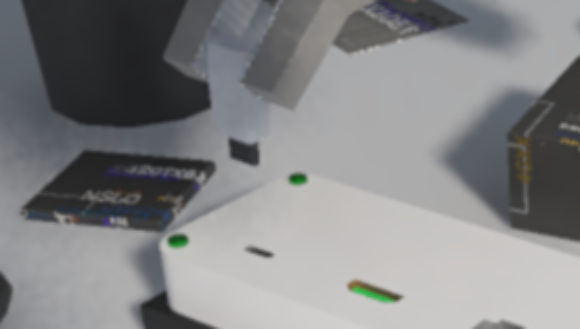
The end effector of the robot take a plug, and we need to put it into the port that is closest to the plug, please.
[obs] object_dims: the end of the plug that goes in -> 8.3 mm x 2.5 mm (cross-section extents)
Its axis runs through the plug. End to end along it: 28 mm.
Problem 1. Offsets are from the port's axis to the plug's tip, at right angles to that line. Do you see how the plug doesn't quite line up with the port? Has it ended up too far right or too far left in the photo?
It's ended up too far left.
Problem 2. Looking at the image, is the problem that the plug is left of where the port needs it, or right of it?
It's left of it.
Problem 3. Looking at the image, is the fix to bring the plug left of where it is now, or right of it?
The fix is to bring it right.
